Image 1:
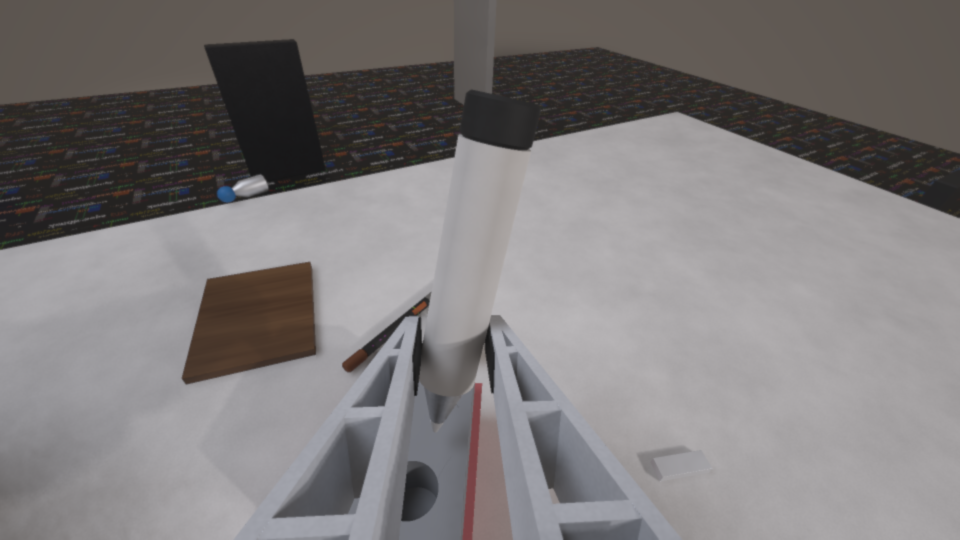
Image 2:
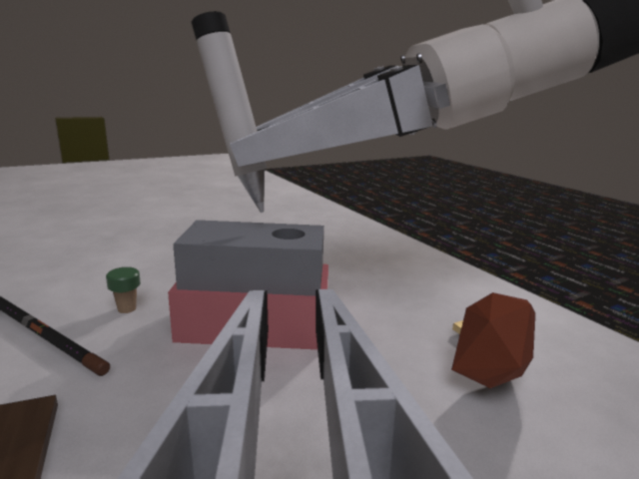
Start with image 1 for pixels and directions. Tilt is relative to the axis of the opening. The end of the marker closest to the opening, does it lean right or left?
It leans left.

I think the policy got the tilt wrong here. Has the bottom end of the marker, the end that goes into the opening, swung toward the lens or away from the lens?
toward

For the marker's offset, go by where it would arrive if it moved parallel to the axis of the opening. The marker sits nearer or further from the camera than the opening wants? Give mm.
Further, 13.4 mm.

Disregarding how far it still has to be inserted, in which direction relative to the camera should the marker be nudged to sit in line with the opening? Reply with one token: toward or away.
toward

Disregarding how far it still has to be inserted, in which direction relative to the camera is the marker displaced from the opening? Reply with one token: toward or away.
away

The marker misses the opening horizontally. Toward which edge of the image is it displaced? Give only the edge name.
right

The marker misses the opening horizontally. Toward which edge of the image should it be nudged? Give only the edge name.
left

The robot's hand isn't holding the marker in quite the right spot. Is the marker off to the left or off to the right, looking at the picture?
It's off to the right.
